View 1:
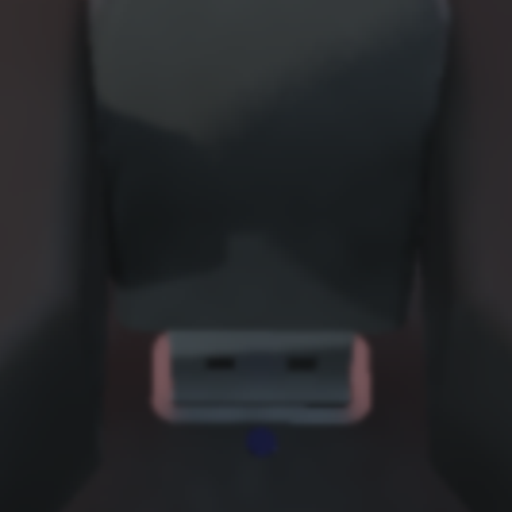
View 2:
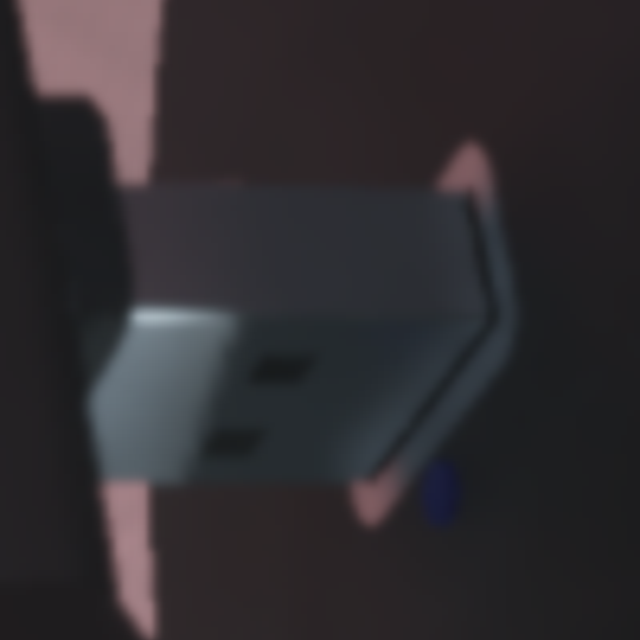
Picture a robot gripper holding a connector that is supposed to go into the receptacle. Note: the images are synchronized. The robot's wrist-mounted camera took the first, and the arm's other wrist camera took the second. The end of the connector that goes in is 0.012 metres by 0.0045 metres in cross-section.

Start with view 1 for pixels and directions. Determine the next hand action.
It's lined up and straight, so guide it straight in.
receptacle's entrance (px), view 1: (261, 376)
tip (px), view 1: (260, 375)
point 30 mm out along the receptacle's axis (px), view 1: (267, 116)
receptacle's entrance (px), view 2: (420, 341)
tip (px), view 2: (415, 342)
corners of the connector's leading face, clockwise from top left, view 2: (468, 185), (494, 320), (365, 488), (344, 363)
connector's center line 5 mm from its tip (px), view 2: (267, 340)
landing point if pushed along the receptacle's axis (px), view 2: (420, 342)
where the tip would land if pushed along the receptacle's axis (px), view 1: (260, 376)
